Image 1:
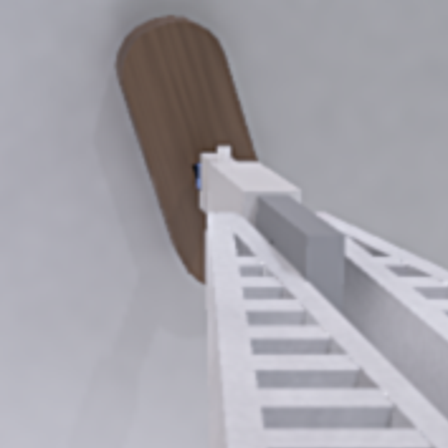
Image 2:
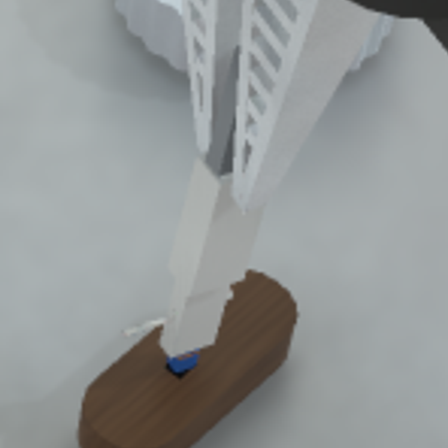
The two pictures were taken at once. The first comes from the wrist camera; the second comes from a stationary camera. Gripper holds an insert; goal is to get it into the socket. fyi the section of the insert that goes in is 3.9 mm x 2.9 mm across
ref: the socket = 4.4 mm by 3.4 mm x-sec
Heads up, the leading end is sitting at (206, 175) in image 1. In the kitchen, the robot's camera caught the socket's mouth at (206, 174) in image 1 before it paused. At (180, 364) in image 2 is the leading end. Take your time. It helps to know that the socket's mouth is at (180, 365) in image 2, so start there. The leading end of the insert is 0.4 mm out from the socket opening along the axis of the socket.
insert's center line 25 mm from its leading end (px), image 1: (235, 200)
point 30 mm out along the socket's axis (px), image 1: (248, 224)
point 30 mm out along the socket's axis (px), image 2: (203, 254)
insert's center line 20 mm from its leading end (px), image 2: (202, 284)
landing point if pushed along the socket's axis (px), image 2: (180, 365)
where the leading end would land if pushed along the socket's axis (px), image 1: (206, 174)

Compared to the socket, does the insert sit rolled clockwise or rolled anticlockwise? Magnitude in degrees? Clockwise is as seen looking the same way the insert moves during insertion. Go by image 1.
18.8° clockwise

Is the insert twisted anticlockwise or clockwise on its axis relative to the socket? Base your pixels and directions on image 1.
clockwise

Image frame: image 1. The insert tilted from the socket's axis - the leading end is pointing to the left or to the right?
right

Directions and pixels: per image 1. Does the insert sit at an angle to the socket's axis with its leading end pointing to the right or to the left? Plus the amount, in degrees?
2.4° right

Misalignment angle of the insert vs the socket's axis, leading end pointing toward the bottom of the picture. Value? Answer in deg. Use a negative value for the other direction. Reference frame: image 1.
5.1

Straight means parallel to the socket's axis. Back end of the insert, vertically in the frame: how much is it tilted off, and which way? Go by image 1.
5.1°, up

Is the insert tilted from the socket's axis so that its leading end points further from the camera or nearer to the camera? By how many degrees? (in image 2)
5.1° nearer

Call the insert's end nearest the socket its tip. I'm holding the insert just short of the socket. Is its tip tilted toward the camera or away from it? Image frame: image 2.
Toward the camera.
